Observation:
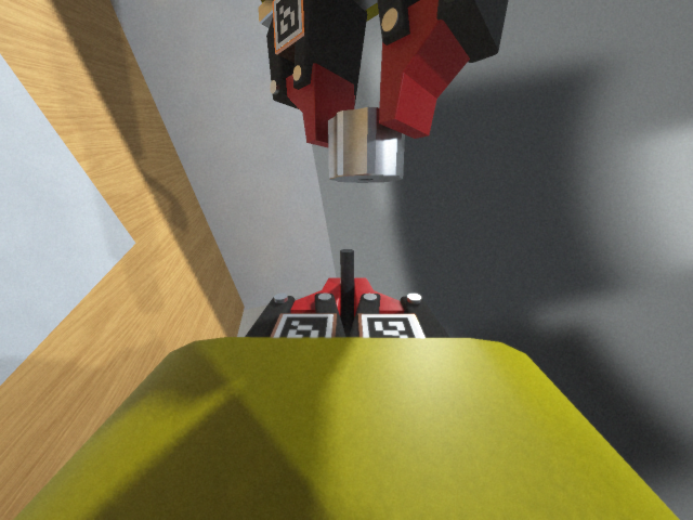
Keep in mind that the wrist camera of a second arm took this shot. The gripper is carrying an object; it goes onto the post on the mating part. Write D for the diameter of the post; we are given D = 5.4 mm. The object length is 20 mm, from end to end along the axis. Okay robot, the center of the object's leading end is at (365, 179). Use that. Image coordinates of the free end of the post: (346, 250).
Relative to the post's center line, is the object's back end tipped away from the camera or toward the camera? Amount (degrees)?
Away, 5 degrees
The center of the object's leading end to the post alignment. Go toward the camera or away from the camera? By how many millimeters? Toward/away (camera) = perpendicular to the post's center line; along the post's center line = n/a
Toward, 4.2 mm
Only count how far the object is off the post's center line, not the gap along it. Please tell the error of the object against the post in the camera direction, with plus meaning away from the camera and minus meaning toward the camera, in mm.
+4.2 mm
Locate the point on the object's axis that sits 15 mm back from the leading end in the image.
(366, 136)
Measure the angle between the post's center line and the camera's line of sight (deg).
75 degrees
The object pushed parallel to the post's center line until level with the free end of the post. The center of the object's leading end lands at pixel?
(364, 248)
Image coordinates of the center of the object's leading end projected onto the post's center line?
(346, 179)
